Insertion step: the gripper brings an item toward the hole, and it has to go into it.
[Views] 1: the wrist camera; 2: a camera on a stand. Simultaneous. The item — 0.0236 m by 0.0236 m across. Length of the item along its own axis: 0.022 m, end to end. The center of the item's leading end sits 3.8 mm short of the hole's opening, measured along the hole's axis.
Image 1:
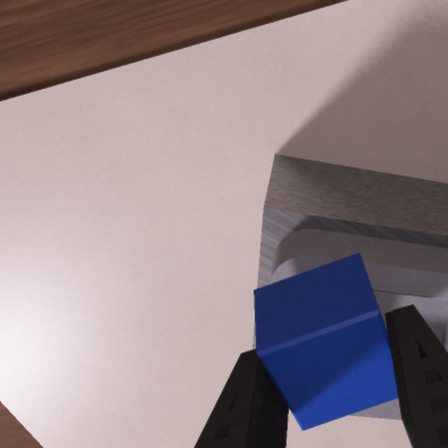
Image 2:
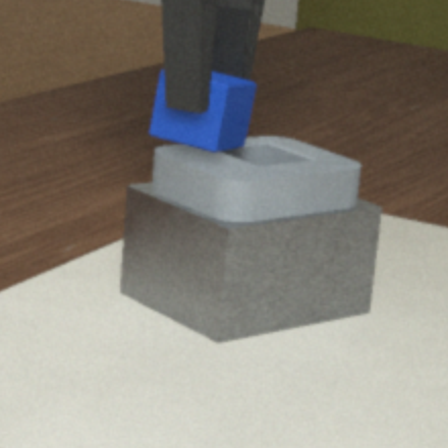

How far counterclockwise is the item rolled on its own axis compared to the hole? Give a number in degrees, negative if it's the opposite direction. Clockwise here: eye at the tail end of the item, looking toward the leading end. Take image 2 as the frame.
27
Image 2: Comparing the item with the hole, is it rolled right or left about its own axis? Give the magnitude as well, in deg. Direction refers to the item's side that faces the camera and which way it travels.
Right, 27 deg
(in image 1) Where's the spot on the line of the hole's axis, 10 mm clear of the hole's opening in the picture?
x=414, y=366
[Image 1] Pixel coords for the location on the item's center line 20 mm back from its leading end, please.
x=337, y=370
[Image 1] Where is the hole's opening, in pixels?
x=408, y=340
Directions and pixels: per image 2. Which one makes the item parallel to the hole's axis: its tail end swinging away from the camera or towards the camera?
Towards
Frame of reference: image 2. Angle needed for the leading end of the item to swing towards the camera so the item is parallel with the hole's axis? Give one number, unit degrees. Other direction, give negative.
-4
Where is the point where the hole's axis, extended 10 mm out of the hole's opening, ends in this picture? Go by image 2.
x=266, y=124
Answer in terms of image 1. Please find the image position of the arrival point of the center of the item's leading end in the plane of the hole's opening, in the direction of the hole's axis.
x=324, y=302
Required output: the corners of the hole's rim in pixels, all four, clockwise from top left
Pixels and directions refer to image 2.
x=211, y=147, x=268, y=142, x=316, y=159, x=259, y=165
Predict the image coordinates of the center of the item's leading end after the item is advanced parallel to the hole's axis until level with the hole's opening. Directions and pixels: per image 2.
x=196, y=153
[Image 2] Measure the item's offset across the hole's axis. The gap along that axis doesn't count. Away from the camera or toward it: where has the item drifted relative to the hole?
Toward it
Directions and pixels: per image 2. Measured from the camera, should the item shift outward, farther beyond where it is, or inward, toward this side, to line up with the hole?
Outward
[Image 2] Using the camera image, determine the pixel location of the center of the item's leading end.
x=197, y=141
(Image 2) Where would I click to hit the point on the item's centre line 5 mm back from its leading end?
x=200, y=126
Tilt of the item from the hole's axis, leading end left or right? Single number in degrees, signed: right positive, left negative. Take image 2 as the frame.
-6
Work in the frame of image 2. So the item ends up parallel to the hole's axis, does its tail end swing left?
Yes
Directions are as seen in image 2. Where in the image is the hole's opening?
x=264, y=153
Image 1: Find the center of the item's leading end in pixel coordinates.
x=324, y=311
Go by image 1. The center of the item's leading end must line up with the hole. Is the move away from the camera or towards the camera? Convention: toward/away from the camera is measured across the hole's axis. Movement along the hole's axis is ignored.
Away
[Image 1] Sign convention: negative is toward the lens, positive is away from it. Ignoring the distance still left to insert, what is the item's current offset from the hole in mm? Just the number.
-13.9
